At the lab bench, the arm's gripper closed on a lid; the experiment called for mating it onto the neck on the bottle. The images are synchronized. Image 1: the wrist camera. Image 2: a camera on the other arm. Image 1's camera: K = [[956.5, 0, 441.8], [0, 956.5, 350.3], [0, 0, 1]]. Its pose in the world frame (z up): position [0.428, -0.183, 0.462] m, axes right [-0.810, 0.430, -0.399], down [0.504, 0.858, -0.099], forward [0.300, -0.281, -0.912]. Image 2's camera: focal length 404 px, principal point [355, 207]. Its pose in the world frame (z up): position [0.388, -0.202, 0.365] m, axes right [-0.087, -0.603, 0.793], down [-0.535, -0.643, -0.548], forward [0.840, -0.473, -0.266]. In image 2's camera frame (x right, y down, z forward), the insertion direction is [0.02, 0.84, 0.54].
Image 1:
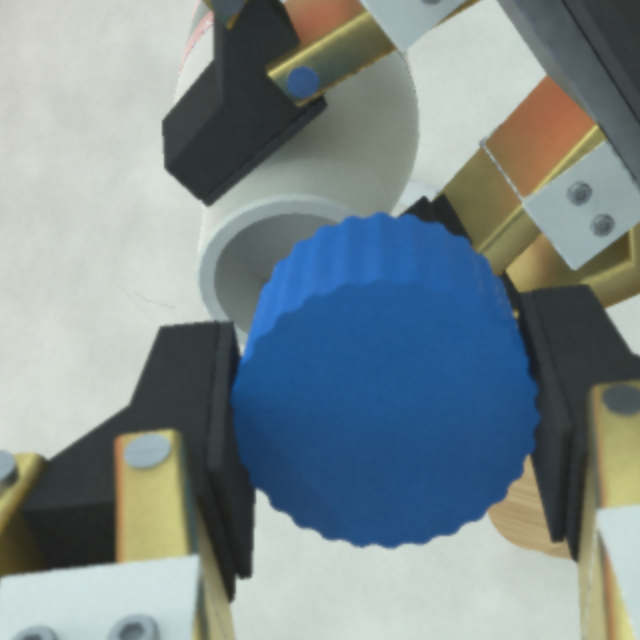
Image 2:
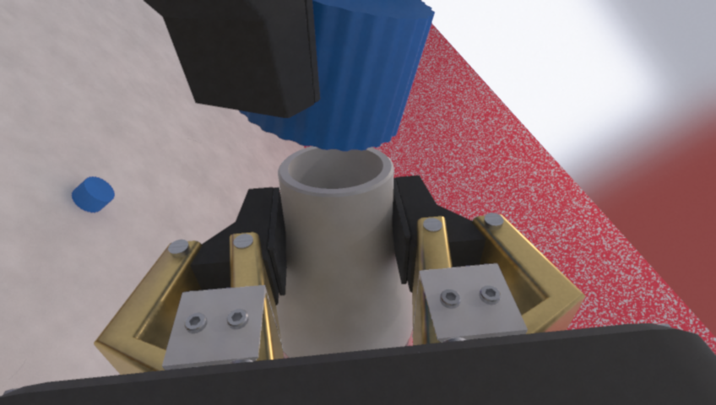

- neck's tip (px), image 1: [298, 284]
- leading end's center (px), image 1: [385, 336]
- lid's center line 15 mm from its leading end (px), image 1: [385, 388]
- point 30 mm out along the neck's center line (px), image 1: [298, 419]
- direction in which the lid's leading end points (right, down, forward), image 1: [-0.06, -0.43, 0.90]
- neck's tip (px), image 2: [335, 165]
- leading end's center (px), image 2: [319, 107]
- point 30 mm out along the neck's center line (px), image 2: [329, 46]
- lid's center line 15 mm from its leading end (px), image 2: [332, 35]
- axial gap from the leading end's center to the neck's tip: 20.2 mm
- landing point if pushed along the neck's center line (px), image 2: [325, 189]
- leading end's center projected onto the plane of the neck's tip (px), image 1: [376, 253]
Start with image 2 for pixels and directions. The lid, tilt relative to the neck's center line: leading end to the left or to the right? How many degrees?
13.4° left
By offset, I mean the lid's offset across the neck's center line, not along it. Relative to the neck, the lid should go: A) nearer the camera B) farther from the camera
B
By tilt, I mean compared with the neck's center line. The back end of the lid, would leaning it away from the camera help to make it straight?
Yes
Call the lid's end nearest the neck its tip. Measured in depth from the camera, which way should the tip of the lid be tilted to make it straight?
Toward the camera
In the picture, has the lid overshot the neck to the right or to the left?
It has overshot to the left.
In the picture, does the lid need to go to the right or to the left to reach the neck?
It needs to go to the right.
